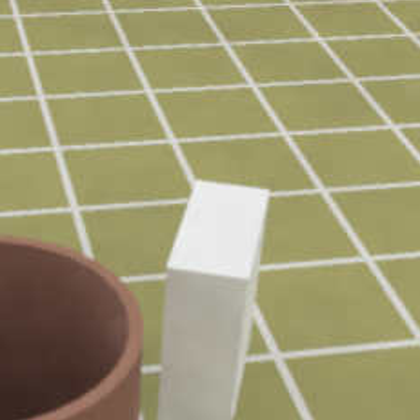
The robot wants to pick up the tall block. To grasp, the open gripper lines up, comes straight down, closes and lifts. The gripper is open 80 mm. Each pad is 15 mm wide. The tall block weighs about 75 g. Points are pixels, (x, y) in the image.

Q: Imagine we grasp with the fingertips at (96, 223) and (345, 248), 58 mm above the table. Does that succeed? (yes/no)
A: yes
